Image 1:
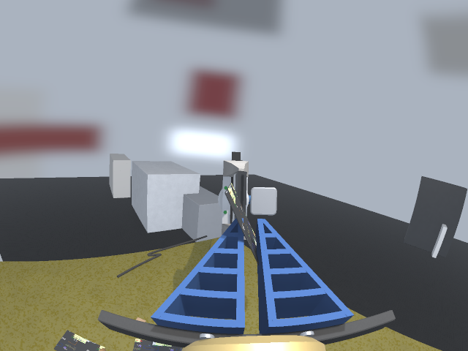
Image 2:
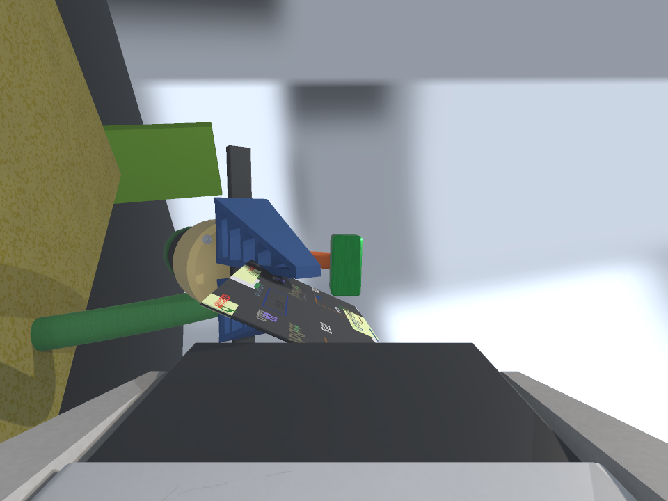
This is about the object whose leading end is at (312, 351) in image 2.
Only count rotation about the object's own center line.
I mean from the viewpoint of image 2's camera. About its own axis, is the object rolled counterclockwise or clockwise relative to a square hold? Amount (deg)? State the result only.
26 deg clockwise
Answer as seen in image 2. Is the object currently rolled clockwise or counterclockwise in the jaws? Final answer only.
clockwise
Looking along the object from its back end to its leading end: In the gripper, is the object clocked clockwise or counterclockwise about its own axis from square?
counterclockwise
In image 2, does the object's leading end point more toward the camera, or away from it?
toward
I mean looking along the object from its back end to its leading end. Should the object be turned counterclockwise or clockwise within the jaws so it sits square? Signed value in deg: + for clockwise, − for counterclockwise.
26
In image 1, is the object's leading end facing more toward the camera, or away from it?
away
